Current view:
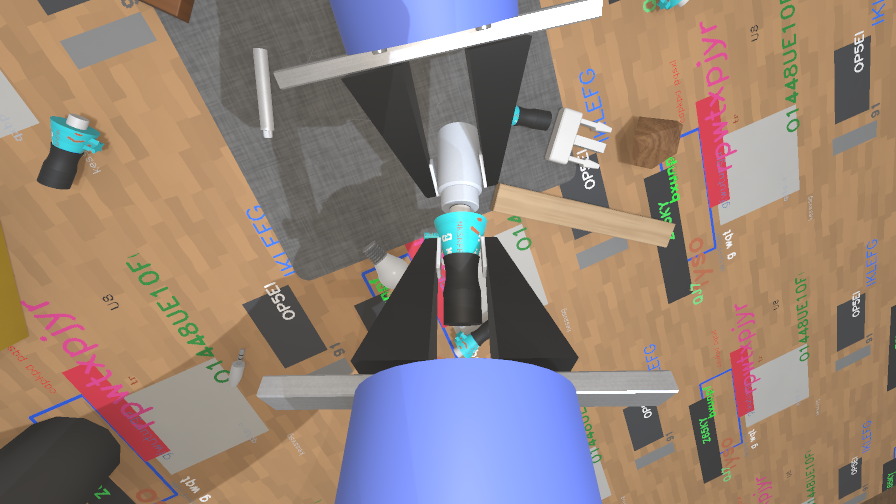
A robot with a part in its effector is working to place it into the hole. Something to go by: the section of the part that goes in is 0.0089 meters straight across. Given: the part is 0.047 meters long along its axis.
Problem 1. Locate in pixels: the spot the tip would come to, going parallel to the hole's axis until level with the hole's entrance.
(460, 204)
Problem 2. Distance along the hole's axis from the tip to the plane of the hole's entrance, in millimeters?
2 mm
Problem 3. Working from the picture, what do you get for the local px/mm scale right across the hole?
2.3
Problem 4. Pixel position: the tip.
(460, 208)
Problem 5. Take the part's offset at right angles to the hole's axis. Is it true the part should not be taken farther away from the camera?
No
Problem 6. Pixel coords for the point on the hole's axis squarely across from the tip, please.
(460, 212)
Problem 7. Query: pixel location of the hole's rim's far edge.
(460, 212)
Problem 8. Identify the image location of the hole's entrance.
(460, 208)
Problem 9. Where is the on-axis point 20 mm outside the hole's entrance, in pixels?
(461, 253)
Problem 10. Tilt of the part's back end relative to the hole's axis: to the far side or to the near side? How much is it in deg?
0°
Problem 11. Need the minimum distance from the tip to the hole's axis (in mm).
4
